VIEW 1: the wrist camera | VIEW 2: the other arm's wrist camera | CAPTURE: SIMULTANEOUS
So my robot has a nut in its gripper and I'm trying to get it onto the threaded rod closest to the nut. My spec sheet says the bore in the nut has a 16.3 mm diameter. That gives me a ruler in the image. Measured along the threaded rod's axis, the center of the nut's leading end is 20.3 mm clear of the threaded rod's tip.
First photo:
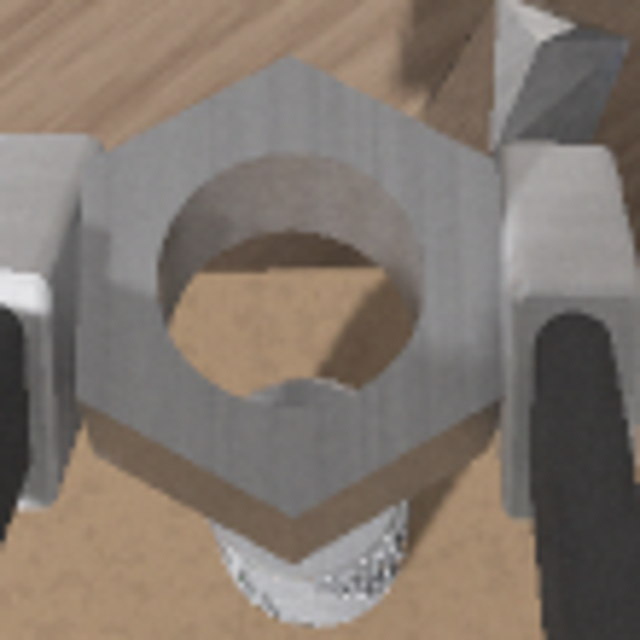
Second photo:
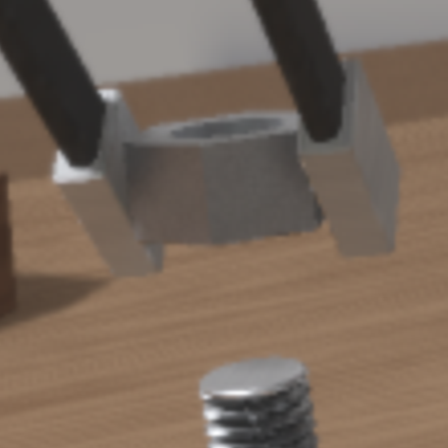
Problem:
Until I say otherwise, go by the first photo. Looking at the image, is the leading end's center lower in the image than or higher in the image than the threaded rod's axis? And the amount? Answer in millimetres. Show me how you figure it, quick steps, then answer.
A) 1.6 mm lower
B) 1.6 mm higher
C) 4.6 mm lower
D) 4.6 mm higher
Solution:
Leading end at (291, 345), threaded rod at (303, 476)
Gap along the axis ≈ 20.3 mm
Pushed straight on, it lands at (303, 415)
Its miss has a component of 60.7 px up in the image
Scale that way ≈ 13.12 px/mm
Offset = 60.7 / 13.12 = 4.6 mm
Answer: D
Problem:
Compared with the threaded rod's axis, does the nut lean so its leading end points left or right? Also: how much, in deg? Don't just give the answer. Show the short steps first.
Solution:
Leading end at (291, 345)
10 mm back along its center line: (291, 296)
If it were straight, that would be at (284, 303)
The difference has a component of 7.4 px right
At about 16.16 px/mm, that's 7.4 / 16.16 = 0.5 mm
Its rear end leans asin(0.5 / 10) = 3° that way, so its leading end points left
Answer: Left, 3 deg
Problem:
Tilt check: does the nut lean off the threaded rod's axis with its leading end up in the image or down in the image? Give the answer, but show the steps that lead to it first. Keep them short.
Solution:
Leading end at (291, 345)
10 mm back along its center line: (291, 296)
If it were straight, that would be at (284, 303)
The difference has a component of 7.4 px up in the image
At about 15.54 px/mm, that's 7.4 / 15.54 = 0.5 mm
Its rear end leans asin(0.5 / 10) = 3° that way, so its leading end points down in the image
Answer: Down
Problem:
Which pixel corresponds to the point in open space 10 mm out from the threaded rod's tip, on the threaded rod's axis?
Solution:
(298, 447)
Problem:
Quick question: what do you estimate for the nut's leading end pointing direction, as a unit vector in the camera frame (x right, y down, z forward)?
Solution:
[-0.03, 0.35, 0.94]
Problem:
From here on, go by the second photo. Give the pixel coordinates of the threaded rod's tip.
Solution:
(252, 373)
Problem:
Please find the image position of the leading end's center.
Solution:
(237, 225)
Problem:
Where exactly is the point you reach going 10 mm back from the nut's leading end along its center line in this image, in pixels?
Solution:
(229, 153)
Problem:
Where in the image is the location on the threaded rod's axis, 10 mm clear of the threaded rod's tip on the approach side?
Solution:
(241, 305)
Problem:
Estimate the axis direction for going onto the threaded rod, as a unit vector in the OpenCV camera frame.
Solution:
[0.17, 0.94, 0.29]
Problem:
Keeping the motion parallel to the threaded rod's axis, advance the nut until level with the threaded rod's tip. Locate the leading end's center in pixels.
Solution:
(259, 363)
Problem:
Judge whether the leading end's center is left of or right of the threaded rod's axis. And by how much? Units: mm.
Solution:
Right, 1.2 mm
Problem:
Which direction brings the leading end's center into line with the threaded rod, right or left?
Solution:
Left
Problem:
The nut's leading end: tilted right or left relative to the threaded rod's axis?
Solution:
Left
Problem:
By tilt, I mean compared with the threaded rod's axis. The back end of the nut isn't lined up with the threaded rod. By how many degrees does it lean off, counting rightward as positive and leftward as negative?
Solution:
+3°
